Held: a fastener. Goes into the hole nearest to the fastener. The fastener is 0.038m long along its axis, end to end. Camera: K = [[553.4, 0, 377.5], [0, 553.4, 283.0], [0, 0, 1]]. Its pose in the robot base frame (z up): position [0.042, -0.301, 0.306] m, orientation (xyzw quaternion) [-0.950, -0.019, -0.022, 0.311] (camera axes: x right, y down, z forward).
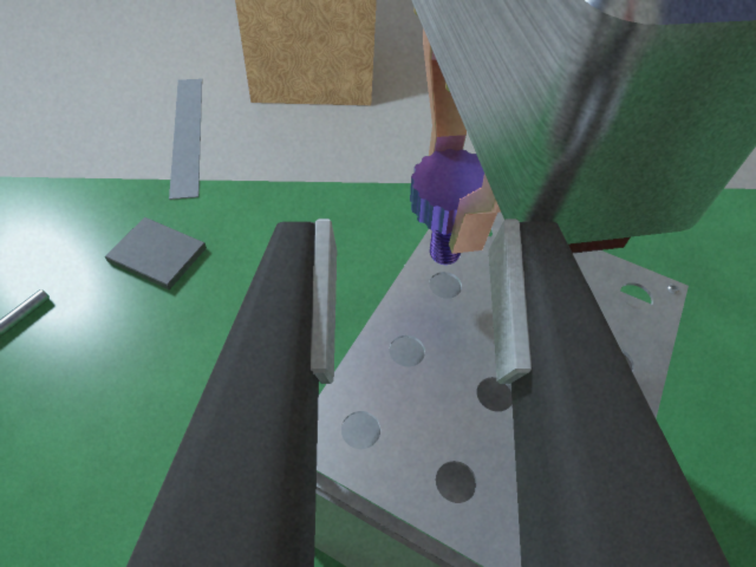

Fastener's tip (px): (444, 253)
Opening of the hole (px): (445, 284)
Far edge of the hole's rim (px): (448, 272)
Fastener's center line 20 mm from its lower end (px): (450, 217)
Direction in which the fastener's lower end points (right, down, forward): [0.01, 0.58, 0.82]
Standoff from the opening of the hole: 19.7 mm
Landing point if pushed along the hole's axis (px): (437, 284)
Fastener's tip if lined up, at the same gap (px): (453, 254)

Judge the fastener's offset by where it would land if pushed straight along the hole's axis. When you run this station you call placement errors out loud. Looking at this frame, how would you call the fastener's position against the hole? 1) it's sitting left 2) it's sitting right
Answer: 1

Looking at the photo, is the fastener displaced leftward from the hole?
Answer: Yes

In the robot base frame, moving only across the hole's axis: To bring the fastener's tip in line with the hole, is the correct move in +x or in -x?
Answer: +x

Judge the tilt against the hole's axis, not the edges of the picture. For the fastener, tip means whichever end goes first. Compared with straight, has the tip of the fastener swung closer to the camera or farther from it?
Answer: farther

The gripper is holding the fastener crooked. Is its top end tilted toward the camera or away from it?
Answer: toward

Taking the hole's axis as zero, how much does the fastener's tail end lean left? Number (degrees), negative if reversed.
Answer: +3

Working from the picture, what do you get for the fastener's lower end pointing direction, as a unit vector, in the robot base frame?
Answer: [0.06, 0.02, -1.00]

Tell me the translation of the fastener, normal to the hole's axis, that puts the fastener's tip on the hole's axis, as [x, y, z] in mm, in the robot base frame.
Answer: [3.2, -0.2, 0.0]

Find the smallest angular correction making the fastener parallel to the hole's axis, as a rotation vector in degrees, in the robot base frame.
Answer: [-1, 3, 0]
